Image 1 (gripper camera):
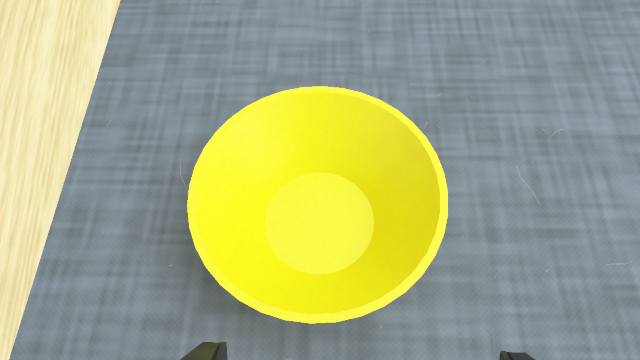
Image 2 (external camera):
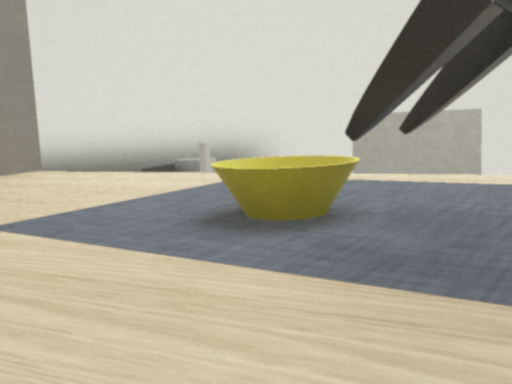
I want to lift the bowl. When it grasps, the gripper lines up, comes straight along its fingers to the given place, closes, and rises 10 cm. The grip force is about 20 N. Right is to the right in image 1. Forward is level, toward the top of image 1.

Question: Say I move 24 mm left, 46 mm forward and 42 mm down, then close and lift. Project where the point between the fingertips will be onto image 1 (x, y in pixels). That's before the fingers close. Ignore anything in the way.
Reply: (300, 259)

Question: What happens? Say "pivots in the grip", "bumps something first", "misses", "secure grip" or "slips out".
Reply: bumps something first

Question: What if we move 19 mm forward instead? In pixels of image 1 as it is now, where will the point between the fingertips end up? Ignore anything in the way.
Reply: (359, 299)
